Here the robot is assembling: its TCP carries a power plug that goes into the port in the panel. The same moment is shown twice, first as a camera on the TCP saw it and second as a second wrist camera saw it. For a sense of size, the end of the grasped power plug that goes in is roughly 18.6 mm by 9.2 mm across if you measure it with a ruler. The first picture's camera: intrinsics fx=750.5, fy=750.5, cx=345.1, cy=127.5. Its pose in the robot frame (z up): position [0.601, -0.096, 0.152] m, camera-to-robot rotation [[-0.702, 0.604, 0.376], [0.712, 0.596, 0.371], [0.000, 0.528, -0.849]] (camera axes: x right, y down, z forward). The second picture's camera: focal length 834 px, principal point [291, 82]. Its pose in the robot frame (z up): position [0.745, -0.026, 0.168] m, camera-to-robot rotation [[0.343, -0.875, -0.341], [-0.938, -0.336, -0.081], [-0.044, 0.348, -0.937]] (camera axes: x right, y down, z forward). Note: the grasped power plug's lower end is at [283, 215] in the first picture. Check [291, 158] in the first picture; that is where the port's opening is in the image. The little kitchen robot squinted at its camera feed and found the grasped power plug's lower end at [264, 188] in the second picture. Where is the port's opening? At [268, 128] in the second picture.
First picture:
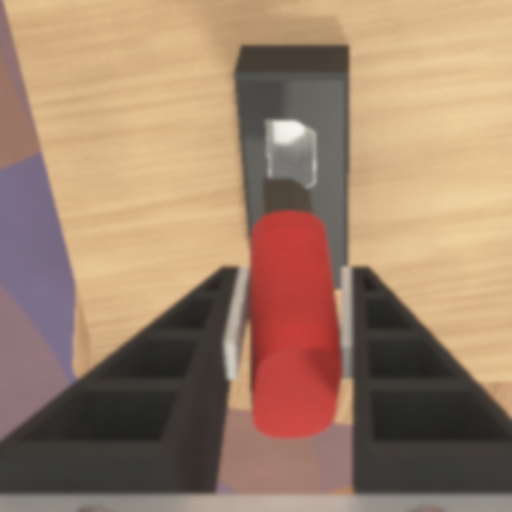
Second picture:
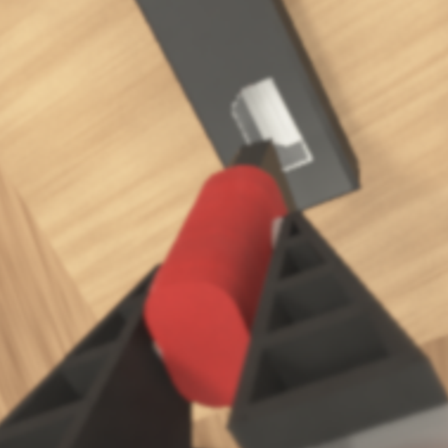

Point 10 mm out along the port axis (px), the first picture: [288, 184]
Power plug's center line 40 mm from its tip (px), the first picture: [296, 380]
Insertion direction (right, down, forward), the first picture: [0.00, -0.53, 0.85]
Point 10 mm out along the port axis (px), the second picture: [265, 148]
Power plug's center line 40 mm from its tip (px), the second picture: [210, 333]
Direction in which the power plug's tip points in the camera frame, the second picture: [0.15, -0.38, 0.91]
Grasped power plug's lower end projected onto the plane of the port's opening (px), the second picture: [273, 136]
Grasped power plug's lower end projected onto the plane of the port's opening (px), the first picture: [291, 150]
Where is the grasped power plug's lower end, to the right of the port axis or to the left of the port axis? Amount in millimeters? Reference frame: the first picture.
0 mm
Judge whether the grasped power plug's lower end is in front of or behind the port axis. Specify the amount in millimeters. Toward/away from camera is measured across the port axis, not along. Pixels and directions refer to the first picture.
In front, 2 mm
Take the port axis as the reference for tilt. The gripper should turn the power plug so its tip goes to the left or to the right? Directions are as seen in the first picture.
So the tip goes to the right.
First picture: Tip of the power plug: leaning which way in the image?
Left
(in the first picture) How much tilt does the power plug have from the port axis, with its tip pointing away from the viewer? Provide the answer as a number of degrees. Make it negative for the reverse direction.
0
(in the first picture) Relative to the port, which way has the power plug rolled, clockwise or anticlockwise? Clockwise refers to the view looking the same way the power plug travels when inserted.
Clockwise
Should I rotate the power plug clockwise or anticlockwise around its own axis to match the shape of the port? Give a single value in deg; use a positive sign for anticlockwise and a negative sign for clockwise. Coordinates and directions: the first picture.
6
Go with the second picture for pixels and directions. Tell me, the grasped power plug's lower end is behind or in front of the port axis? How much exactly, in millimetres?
Behind, 2 mm
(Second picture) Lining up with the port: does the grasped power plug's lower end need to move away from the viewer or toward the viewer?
Toward
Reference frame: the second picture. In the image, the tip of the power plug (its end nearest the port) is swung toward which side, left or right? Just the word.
right
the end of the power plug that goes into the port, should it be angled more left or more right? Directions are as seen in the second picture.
left
